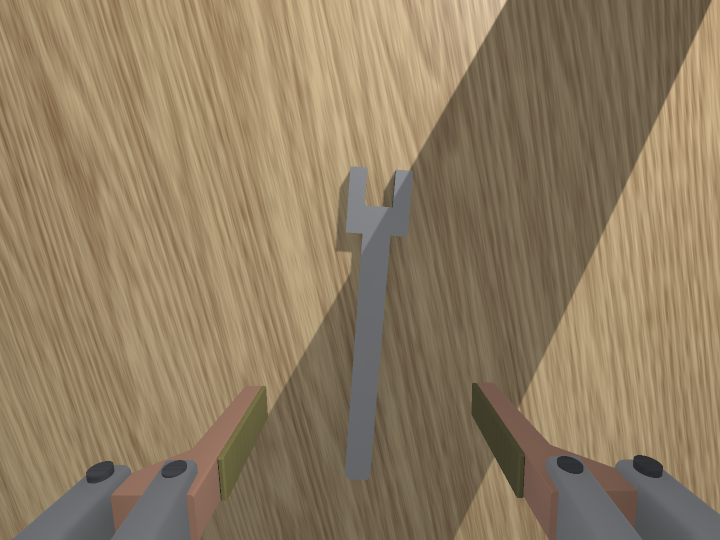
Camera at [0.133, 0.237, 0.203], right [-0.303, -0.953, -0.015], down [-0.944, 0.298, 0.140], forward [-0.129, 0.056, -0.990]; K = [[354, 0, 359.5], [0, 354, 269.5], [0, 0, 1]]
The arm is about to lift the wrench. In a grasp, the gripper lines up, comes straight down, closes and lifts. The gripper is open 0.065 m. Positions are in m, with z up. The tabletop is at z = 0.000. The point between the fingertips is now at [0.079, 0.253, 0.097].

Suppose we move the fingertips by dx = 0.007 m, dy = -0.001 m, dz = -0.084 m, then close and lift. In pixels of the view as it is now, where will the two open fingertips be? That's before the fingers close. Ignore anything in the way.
[306, 312] and [424, 310]

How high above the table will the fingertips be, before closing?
0.013 m

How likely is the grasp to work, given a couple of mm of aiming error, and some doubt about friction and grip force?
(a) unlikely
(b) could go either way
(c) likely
a
